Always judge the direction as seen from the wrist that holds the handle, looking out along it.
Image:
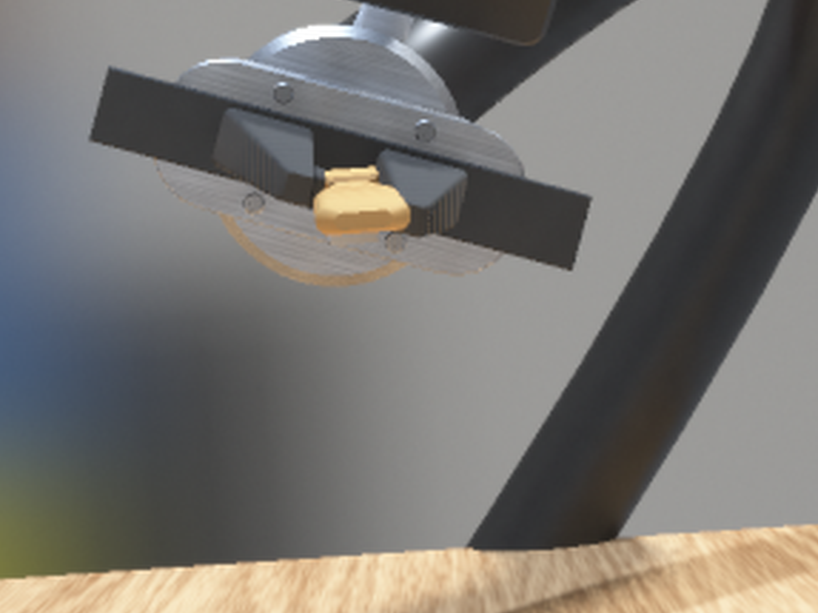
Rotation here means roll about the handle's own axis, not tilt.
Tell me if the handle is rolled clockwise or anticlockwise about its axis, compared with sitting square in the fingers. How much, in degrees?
Clockwise, 20°
